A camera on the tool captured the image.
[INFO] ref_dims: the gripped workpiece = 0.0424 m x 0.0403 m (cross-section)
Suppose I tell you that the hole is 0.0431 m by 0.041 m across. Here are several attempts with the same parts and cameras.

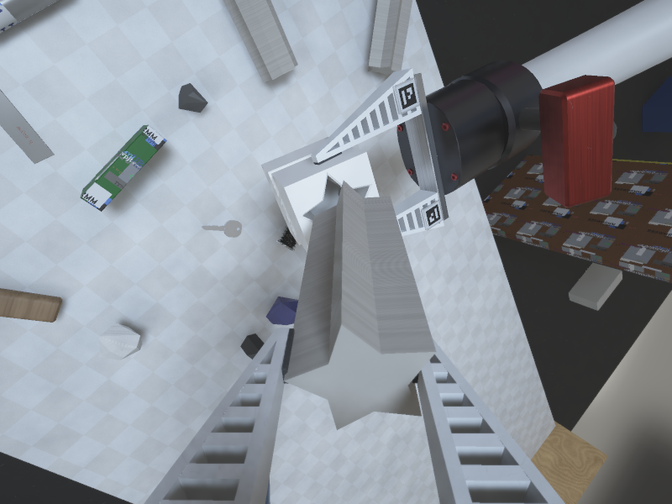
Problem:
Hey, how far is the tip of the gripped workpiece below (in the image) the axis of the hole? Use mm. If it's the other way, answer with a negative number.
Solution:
0
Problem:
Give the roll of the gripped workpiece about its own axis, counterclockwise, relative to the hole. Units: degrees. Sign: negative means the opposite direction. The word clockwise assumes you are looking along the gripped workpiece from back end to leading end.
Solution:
-1.6
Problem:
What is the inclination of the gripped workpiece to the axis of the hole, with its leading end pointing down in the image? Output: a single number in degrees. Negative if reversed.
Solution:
-7.1
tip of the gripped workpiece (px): [354, 217]
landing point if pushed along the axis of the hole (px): [345, 210]
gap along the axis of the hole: 15 mm

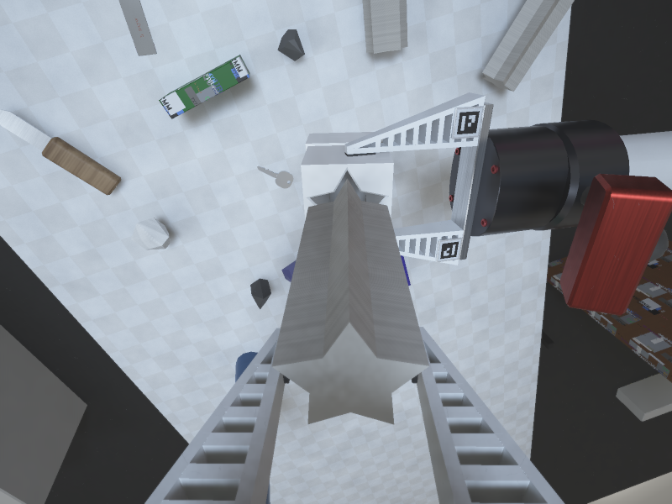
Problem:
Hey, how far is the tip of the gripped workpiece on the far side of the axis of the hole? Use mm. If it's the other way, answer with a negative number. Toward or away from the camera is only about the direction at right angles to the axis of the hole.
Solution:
0
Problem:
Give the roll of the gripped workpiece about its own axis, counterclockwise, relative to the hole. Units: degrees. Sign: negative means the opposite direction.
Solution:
0.0
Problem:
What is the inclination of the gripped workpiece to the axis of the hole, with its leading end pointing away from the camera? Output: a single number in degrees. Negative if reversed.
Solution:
0.0
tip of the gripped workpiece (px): [347, 217]
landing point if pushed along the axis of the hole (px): [347, 209]
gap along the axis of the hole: 12 mm

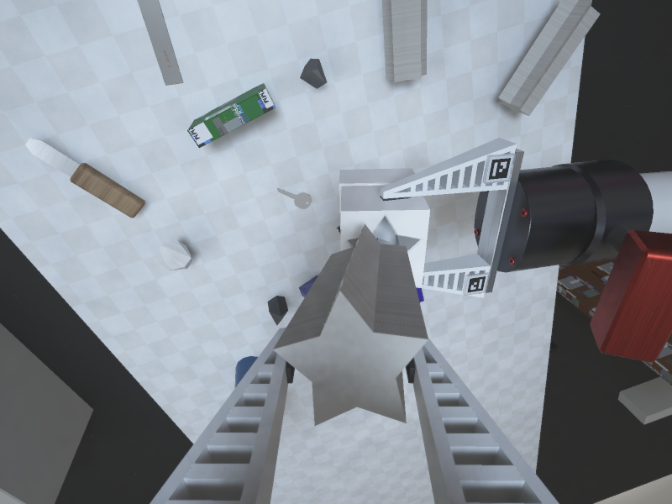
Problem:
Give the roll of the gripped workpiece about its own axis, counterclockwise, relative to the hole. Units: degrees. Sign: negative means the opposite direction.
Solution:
7.8
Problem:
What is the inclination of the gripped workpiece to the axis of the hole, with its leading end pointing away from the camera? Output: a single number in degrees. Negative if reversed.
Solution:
17.1
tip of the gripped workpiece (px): [369, 261]
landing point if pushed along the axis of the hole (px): [368, 251]
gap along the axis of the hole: 12 mm

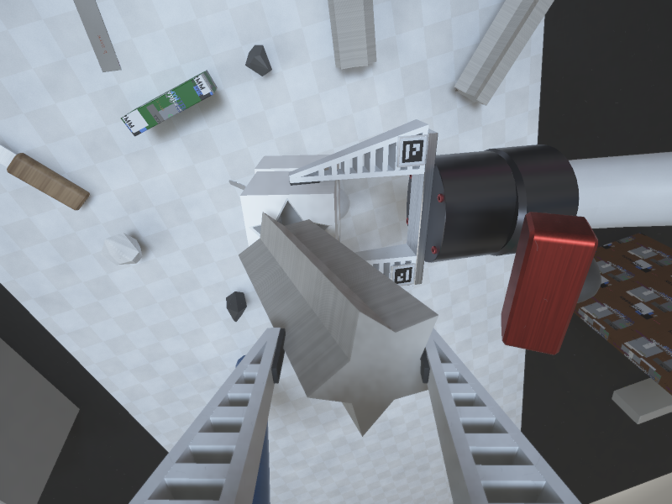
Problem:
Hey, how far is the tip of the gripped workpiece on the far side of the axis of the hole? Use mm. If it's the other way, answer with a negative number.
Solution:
2
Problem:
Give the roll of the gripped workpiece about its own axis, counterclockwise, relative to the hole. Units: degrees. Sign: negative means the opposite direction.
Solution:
17.3
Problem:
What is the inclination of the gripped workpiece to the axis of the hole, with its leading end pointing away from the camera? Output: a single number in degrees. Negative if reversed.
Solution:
16.9
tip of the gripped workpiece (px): [279, 247]
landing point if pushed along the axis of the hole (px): [282, 239]
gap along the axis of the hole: 10 mm

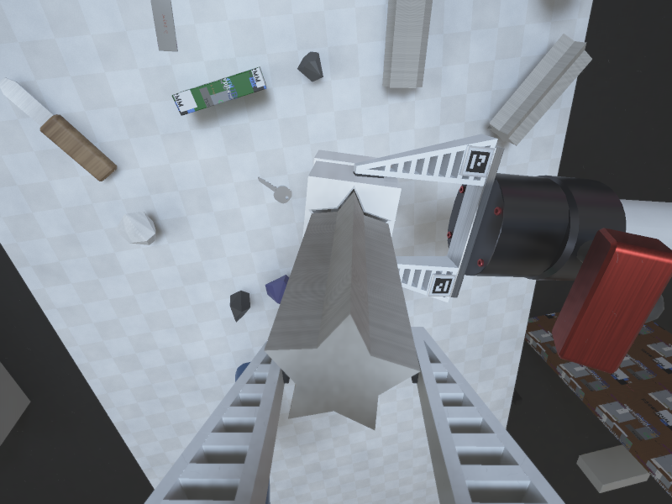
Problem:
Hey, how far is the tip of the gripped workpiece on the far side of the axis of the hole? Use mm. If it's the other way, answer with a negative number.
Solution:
0
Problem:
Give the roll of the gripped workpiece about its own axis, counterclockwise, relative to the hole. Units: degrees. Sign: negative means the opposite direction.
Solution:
0.0
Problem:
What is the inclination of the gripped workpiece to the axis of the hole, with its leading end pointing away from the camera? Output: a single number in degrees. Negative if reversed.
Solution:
-0.3
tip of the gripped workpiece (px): [348, 230]
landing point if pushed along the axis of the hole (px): [348, 227]
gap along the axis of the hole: 3 mm

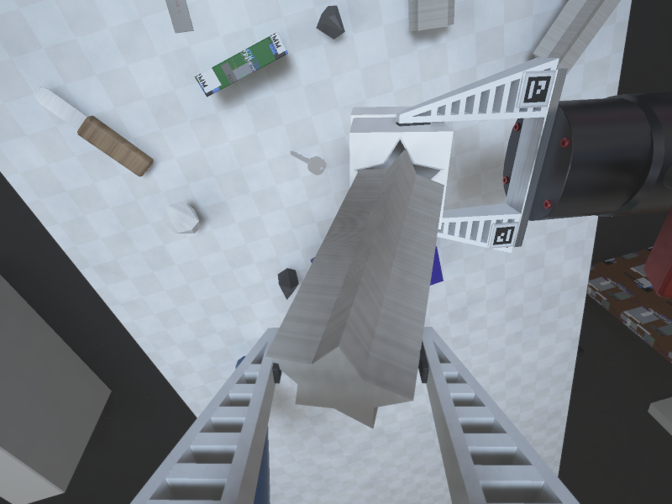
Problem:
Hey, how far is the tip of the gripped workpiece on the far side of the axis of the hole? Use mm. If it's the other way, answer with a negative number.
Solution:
0
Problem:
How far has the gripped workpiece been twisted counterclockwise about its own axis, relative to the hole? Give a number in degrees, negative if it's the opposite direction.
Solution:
-6.1
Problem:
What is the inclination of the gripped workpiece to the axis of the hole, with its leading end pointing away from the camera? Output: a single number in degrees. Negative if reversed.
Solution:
-8.5
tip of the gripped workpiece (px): [398, 188]
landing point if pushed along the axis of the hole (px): [397, 183]
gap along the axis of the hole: 8 mm

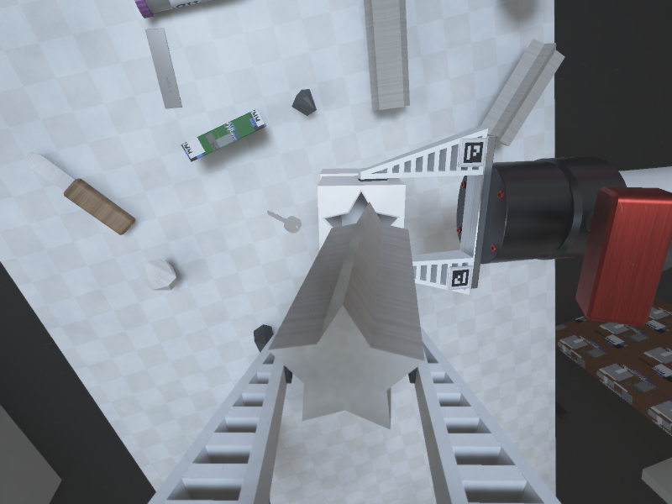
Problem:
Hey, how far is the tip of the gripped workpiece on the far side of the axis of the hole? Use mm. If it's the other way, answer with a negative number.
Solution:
3
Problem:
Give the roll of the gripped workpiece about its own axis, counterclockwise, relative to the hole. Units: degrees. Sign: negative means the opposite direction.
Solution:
0.4
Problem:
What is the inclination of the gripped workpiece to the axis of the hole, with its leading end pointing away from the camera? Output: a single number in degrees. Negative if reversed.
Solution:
-0.9
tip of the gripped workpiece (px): [369, 240]
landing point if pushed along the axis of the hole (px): [367, 233]
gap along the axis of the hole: 13 mm

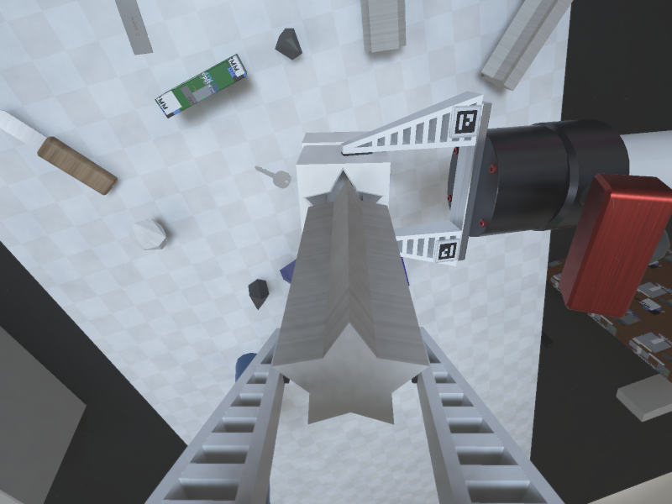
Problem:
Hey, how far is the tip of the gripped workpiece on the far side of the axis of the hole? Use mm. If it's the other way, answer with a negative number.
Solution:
1
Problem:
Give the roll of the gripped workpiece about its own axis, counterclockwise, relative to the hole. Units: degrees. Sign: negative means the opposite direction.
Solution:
0.0
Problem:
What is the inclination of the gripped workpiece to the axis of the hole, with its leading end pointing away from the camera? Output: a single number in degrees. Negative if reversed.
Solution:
0.0
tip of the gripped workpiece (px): [347, 217]
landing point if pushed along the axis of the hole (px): [347, 211]
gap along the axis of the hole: 9 mm
